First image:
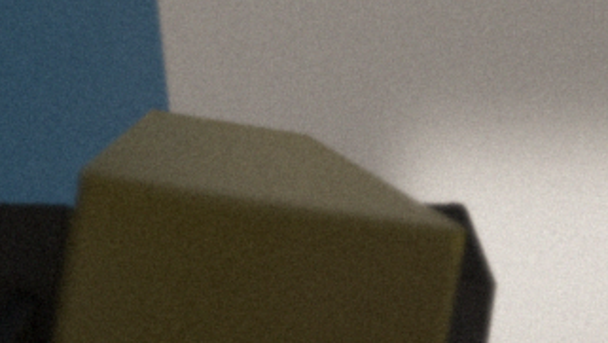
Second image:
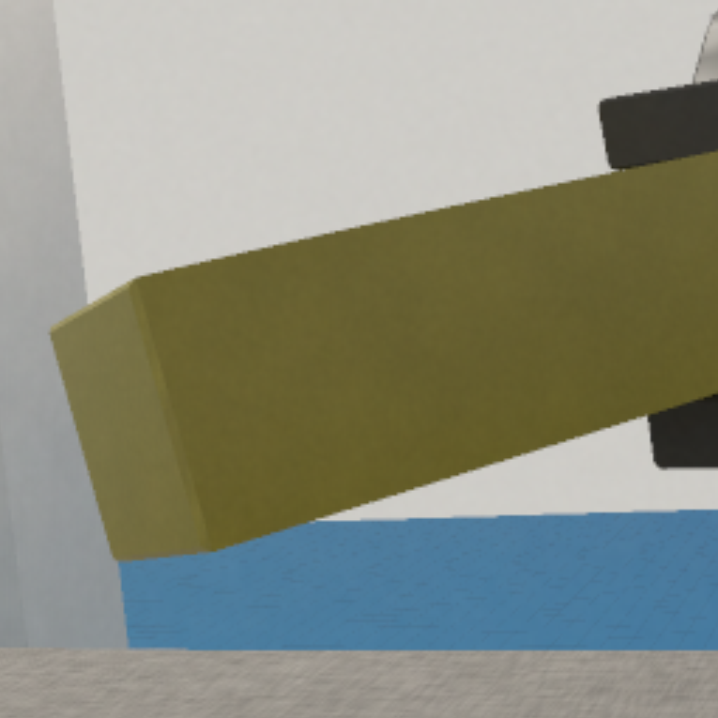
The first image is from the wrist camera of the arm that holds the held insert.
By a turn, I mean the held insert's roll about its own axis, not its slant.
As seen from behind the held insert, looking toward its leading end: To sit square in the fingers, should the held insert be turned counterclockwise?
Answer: yes
